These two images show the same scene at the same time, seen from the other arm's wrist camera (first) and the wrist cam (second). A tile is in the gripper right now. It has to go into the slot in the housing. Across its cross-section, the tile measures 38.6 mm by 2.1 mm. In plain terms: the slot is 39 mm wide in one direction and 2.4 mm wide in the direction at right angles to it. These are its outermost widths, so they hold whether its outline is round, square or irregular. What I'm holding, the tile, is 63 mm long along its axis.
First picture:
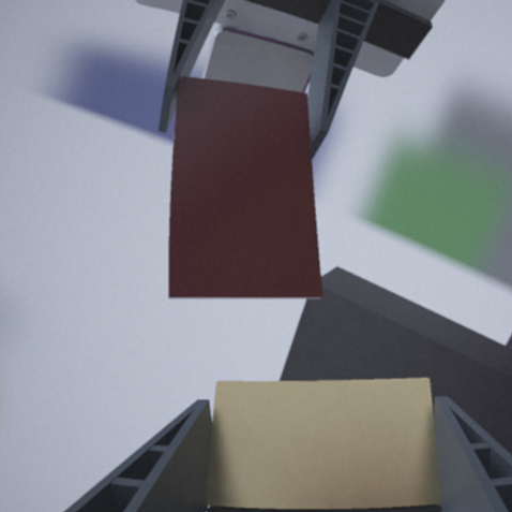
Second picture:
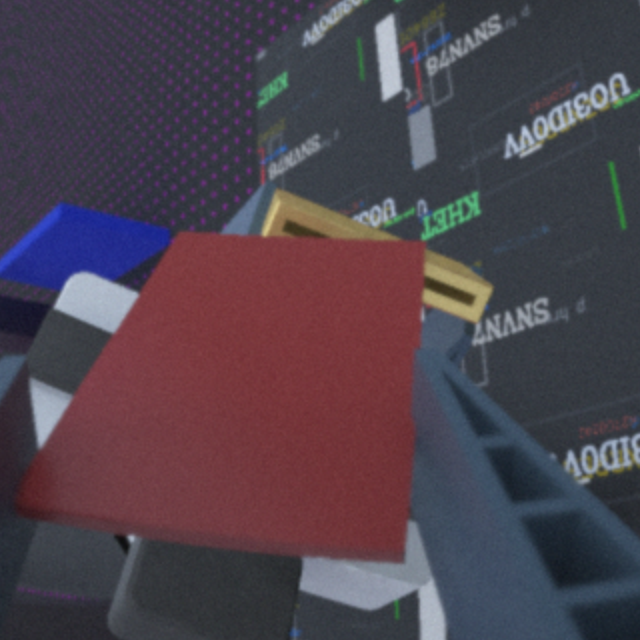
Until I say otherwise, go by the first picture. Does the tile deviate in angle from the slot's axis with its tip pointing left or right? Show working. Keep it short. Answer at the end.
Tip at (248, 298)
50 mm back along its center line: (244, 121)
If it were straight, that would be at (266, 160)
The difference has a component of 21.0 px left
At about 3.37 px/mm, that's 21.0 / 3.37 = 6.2 mm
Its tail end leans asin(6.2 / 50) = 7° that way, so its tip points right
Answer: right
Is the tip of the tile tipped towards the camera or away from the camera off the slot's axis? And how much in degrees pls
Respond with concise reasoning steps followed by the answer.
Tip at (248, 298)
50 mm back along its center line: (244, 121)
If it were straight, that would be at (266, 160)
The difference has a component of 45.2 px towards the camera
At about 2.63 px/mm, that's 45.2 / 2.63 = 17.2 mm
Its tail end leans asin(17.2 / 50) = 20° that way, so its tip points away from the camera
Answer: away, 20°
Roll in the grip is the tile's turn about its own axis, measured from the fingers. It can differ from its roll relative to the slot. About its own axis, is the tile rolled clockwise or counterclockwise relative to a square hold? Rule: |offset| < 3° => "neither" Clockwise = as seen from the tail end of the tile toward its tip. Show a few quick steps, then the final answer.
Across its tip, its midline runs from (168, 298) to (321, 298)
Square in the fingers, that would run from (168, 298) to (322, 297)
So it's rolled about 2° counterclockwise
Answer: neither
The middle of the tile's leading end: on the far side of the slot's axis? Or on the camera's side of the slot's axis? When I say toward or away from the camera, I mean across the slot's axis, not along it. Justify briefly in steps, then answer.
The first picture: tip at (248, 298), slot at (322, 386)
The second picture: tip at (300, 242), slot at (381, 264)
Let g be the gap along the axis, d the offset away from the first picture's camera, and s the offset to the right in the first picture
s ≈ -17.9 mm
In the first picture it looks 20.9 mm out along the axis: 0.93 g - 0.36 d - 0.04 s = 20.9
In the second picture it looks -7.2 mm across the axis (right is positive): 0.83 d + 0.56 s = -7.2
Solving: g = 23.0 mm, d = 3.4 mm
Answer: far side
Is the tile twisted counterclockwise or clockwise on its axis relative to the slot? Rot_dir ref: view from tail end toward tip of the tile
counterclockwise
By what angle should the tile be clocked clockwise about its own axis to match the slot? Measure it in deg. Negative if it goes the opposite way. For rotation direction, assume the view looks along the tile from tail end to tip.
24
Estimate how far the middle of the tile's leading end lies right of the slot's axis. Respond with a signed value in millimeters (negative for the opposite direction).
-17.9
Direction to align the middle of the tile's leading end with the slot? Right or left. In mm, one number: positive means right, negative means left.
17.9
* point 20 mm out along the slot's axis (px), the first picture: (322, 306)
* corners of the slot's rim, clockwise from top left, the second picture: (286, 218), (477, 295), (471, 307), (281, 231)
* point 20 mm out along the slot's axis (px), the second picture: (400, 286)
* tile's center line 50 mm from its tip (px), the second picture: (226, 451)
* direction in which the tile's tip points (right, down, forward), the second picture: [0.17, -0.35, 0.92]
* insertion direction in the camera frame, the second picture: [-0.04, -0.06, 1.00]
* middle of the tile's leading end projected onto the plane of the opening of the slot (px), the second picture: (292, 223)
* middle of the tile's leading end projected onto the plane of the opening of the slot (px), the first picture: (239, 388)
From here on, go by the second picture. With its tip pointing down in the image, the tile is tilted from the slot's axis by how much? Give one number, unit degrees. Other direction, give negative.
-18
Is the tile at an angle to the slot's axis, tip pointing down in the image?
no
